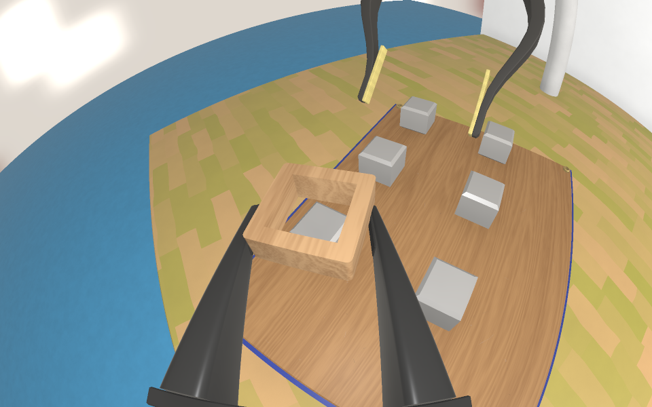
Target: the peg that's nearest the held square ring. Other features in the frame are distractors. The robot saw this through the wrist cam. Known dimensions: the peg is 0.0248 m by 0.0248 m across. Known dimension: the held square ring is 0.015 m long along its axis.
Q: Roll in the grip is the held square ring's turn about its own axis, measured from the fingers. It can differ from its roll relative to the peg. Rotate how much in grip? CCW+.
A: +17.8°
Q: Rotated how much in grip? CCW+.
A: -17.8°
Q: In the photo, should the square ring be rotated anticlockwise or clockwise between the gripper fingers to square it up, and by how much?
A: It should be rotated 17.8° anticlockwise between the fingers.
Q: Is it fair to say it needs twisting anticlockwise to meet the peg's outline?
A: No
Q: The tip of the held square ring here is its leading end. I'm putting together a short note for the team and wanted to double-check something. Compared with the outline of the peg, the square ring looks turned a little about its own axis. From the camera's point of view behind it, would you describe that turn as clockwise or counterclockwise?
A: Counterclockwise
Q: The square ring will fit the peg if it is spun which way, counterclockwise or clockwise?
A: clockwise
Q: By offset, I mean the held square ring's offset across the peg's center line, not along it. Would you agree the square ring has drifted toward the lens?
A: Yes
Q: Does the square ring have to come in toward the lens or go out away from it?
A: out
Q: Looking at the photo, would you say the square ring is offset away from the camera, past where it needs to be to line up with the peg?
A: No
